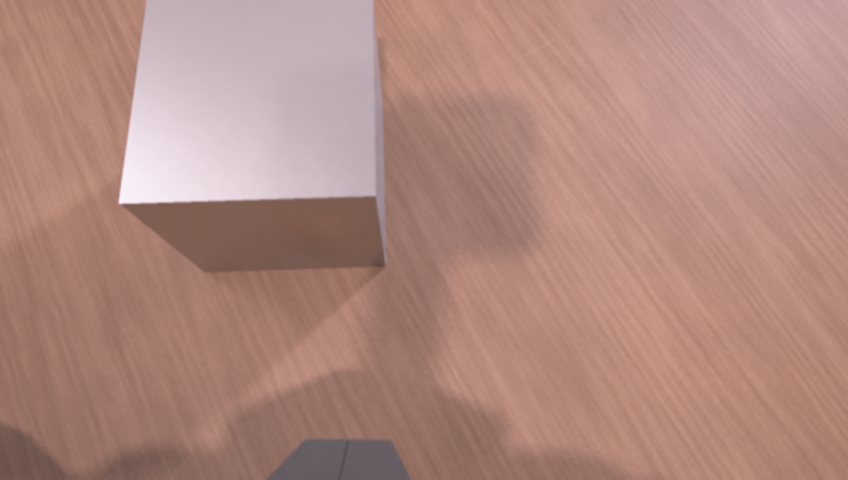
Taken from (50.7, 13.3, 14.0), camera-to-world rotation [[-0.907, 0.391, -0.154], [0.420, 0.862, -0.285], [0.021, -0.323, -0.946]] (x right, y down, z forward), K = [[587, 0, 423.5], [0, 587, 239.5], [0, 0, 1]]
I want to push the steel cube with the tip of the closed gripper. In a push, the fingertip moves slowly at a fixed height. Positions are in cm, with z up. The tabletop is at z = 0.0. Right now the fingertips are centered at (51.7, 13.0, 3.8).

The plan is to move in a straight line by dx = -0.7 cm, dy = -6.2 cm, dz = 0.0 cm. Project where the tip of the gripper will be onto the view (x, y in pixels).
(262, 129)

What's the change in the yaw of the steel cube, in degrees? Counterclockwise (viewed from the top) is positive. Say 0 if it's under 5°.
0
